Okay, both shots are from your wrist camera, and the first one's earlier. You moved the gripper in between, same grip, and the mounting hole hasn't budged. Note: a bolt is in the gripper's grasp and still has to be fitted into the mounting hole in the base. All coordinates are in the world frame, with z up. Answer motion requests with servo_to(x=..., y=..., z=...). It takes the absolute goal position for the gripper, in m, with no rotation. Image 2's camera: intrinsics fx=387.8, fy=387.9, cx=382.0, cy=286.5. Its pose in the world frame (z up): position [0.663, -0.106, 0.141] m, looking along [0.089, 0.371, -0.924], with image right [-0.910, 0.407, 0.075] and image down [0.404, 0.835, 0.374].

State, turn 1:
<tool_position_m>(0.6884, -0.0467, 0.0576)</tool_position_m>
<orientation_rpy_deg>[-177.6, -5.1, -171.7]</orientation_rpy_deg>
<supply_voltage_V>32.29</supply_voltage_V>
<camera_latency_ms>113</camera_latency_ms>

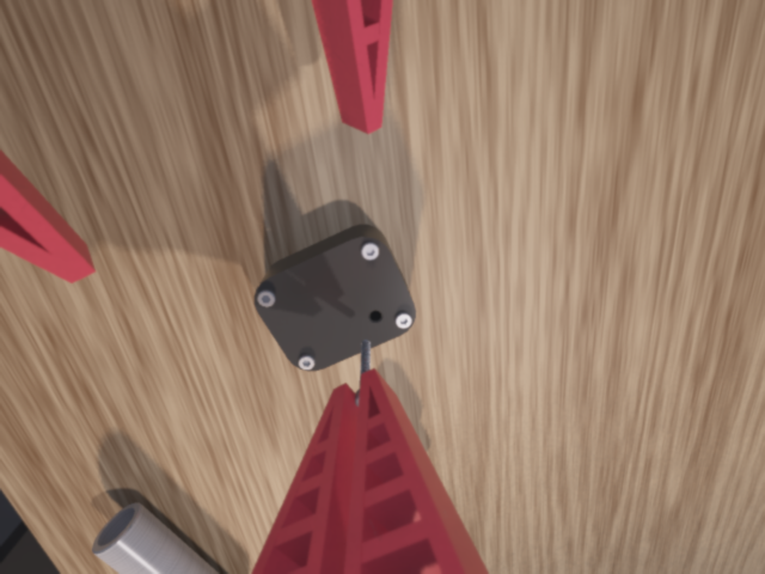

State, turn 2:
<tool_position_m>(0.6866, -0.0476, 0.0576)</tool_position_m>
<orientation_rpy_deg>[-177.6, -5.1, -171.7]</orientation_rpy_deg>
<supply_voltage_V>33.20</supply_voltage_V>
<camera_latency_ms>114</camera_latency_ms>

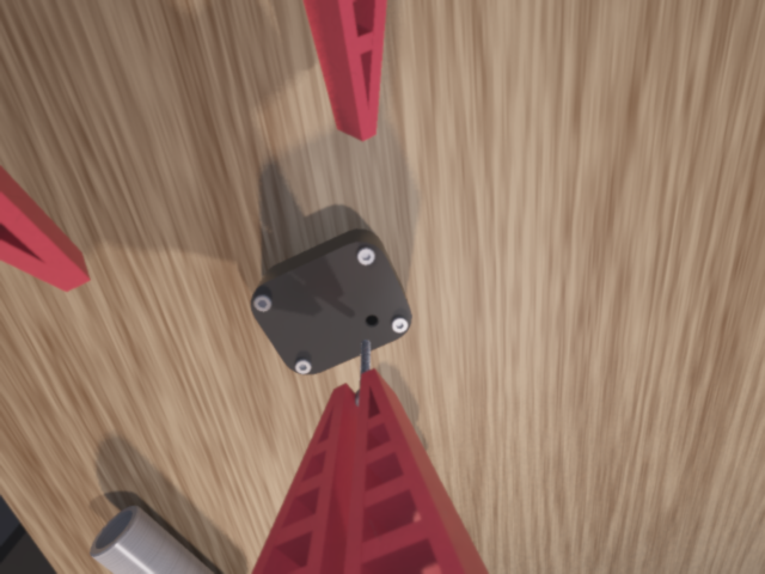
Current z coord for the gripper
0.0576
